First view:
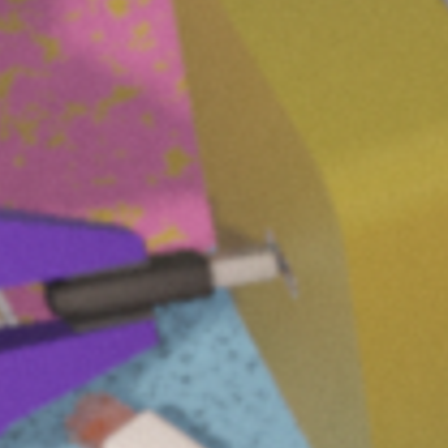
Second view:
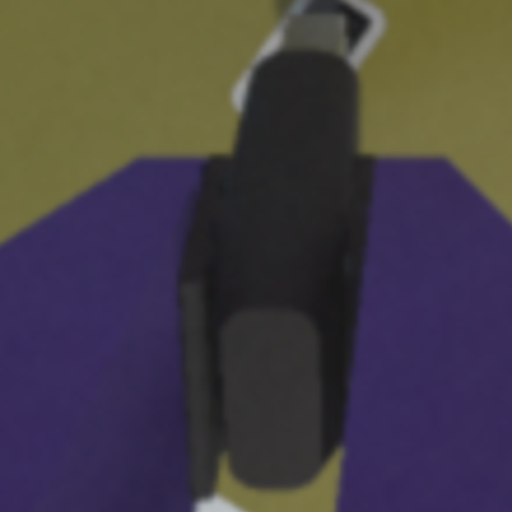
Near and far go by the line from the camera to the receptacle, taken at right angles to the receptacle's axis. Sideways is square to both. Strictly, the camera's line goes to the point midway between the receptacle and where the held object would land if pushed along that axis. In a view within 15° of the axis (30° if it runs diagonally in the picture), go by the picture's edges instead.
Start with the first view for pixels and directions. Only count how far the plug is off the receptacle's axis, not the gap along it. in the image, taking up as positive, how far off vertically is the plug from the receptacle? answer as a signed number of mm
+1 mm

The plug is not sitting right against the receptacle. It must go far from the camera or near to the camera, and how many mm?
Far from the camera, by 1 mm.

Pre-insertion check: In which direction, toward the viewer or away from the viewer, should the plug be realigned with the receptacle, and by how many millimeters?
Away from the viewer, 1 mm

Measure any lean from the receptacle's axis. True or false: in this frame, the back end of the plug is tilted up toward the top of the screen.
True

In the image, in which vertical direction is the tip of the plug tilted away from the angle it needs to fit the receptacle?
Down

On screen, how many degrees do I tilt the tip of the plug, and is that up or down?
9°, up

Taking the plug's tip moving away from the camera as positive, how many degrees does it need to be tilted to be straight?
-2°
